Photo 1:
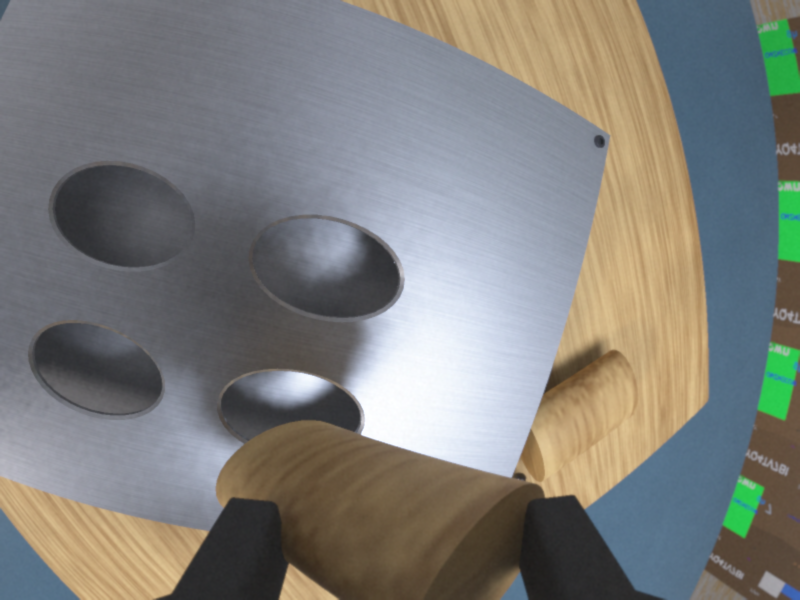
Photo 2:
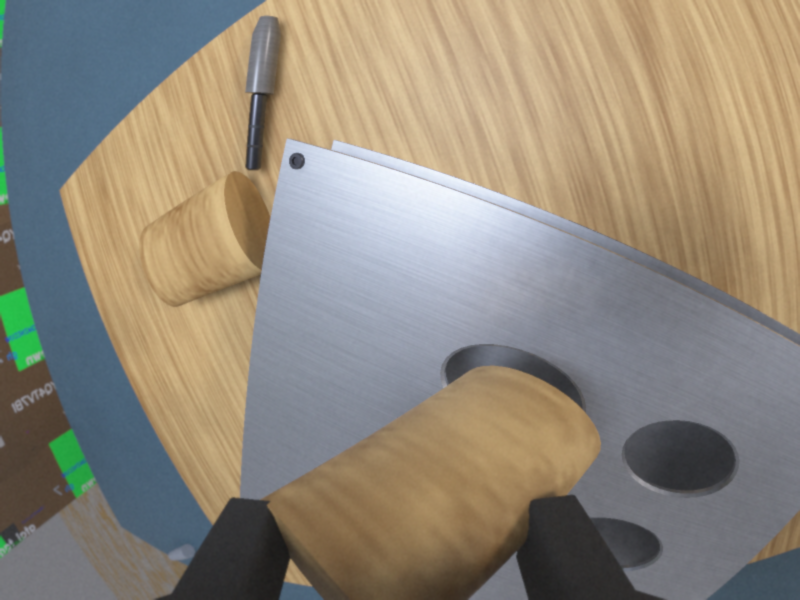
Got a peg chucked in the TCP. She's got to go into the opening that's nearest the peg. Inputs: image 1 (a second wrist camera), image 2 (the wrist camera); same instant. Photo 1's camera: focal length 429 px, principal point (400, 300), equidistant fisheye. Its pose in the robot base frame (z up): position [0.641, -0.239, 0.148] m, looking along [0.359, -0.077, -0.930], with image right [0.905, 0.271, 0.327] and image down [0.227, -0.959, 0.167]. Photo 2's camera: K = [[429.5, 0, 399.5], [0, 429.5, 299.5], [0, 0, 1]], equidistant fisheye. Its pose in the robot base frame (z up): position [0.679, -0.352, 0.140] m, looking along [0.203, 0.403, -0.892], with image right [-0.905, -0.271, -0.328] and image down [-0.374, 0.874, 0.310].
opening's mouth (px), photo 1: (292, 416)
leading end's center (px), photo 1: (286, 468)
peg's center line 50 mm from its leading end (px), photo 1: (443, 544)
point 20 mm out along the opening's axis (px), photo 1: (301, 448)
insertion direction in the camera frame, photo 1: [-0.33, -0.17, 0.93]
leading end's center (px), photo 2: (526, 416)
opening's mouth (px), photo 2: (513, 394)
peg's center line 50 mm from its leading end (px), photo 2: (362, 547)
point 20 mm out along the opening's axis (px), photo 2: (505, 435)
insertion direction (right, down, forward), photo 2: [0.33, -0.31, 0.89]
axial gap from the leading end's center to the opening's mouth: 19 mm
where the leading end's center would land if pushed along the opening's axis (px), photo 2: (531, 378)
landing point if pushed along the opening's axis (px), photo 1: (280, 435)

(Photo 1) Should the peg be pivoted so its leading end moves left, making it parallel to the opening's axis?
no

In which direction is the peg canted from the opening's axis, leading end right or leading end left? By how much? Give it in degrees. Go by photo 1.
left, 29°

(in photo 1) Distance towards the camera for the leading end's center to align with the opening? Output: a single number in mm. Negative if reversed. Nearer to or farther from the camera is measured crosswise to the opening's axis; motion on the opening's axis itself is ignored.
6

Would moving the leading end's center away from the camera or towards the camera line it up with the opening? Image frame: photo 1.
towards

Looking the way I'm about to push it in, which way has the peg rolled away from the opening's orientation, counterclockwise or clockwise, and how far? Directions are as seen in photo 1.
Counterclockwise, 18°.

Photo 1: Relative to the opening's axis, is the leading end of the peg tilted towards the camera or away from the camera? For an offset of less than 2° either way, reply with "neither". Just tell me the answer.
away

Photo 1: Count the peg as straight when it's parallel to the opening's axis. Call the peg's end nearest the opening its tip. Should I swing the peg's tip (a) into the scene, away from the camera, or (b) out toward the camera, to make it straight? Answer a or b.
b

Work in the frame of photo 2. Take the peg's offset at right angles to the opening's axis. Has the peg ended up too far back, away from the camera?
No

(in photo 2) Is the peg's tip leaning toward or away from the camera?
It's leaning toward the camera.

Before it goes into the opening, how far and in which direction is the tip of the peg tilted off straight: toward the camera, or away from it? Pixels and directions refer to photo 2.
8° toward the camera
